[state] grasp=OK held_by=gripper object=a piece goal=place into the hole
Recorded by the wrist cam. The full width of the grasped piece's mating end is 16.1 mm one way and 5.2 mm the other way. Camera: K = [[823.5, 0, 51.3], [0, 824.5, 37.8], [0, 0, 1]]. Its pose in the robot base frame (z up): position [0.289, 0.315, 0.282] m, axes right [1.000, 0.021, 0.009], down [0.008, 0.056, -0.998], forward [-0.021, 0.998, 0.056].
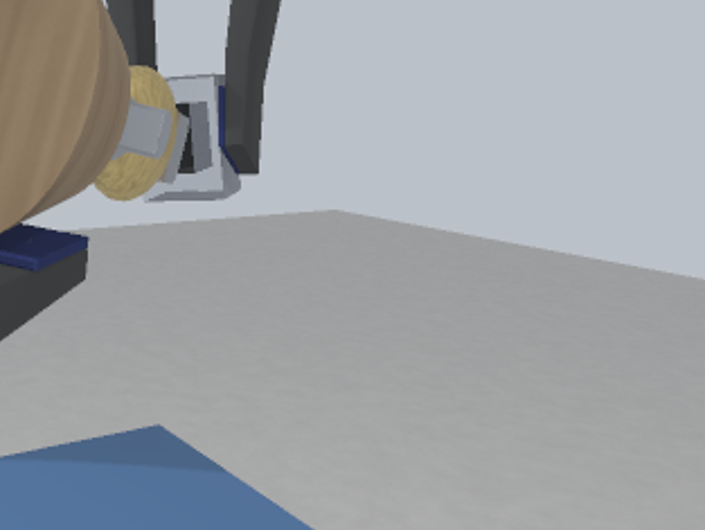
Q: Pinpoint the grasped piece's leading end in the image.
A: (176, 150)
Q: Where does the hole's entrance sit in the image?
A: (177, 138)
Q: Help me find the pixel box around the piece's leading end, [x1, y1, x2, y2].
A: [164, 127, 187, 173]
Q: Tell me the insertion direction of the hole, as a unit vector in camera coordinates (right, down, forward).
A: [0.39, 0.06, 0.92]
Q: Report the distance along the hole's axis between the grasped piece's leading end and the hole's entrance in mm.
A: Hard to tell when looking along the axis: probably 6 to 29 mm. A look from the side would settle it.
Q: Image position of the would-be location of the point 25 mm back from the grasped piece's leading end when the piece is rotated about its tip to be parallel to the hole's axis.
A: (147, 158)
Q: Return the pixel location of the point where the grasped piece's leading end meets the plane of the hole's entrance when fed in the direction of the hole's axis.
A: (188, 147)
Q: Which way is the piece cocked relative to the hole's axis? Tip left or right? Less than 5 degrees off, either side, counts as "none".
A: none
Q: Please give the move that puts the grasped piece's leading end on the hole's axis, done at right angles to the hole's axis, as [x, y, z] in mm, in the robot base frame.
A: [-2.6, 1.1, 2.2]
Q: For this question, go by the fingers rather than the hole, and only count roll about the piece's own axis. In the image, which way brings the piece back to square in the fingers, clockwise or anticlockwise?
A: anticlockwise
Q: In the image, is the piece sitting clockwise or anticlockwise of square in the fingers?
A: clockwise
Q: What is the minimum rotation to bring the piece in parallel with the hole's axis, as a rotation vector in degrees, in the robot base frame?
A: [8, -3, -1]
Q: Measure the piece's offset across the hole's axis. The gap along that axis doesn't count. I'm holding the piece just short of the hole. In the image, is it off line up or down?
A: down
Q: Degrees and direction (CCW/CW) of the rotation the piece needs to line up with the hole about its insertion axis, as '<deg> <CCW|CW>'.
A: 17 CCW
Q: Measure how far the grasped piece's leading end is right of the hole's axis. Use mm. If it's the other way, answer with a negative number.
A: 3
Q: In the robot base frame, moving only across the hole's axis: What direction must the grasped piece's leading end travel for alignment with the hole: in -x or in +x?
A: -x
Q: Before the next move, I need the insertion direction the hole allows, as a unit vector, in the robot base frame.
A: [0.37, 0.93, -0.01]
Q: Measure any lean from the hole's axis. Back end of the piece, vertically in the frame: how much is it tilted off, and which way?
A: 9°, up
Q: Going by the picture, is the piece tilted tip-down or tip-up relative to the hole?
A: tip-down
